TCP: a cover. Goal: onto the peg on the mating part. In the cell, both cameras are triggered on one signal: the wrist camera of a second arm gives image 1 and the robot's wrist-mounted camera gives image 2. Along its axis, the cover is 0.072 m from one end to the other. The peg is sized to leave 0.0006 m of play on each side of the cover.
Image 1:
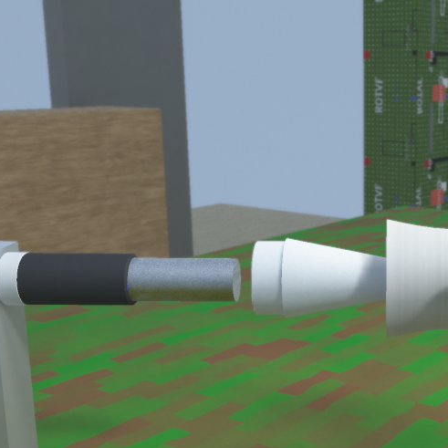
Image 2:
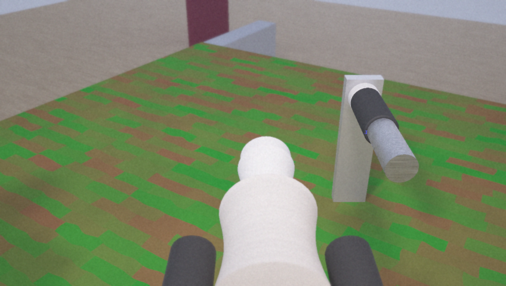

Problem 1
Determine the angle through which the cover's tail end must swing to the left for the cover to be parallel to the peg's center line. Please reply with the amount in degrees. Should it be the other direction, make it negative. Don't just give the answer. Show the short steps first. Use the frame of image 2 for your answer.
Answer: Leading end at (265, 158)
50 mm back along its center line: (269, 247)
If it were straight, that would be at (269, 247)
The difference has a component of 0.1 px to the right
At about 3.36 px/mm, that's 0.1 / 3.36 = 0.0 mm
Its tail end leans asin(0.0 / 50) = 0° that way
Answer: 0
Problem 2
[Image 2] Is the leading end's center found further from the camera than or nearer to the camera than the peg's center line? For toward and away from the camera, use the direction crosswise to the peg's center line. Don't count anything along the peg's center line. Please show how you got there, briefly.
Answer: Image 2: leading end at (265, 158), peg at (401, 168)
Image 1: leading end at (256, 277), peg at (236, 280)
Let g be the gap along the axis, d the offset away from image 2's camera, and s the offset to the right in image 2
s ≈ -51.9 mm
In image 2 it looks -25.8 mm out along the axis: 0.6 g + 0.78 d + 0.17 s = -25.8
In image 1 it looks 5.3 mm out along the axis: 0.98 g + 0.1 d + 0.15 s = 5.3
Solving: g = 16.9 mm, d = -34.8 mm
Answer: Nearer
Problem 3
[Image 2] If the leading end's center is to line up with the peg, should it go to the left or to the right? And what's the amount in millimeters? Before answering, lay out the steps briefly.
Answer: Leading end at (265, 158), peg at (401, 168)
Gap along the axis ≈ 17.4 mm
Pushed straight on, it lands at (264, 136)
Its miss has a component of 121.5 px to the left
Scale that way ≈ 2.34 px/mm
Offset = 121.5 / 2.34 = 51.9 mm
Answer: Right, 51.9 mm
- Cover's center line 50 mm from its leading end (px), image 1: (443, 279)
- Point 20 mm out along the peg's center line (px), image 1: (294, 280)
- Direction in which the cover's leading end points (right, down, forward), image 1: [-1.00, -0.01, 0.01]
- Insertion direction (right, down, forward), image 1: [-1.00, -0.01, 0.01]
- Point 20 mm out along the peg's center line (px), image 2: (416, 195)
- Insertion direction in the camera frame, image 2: [0.00, -0.49, 0.87]
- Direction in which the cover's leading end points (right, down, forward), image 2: [0.00, -0.49, 0.87]
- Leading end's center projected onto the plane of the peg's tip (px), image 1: (192, 277)
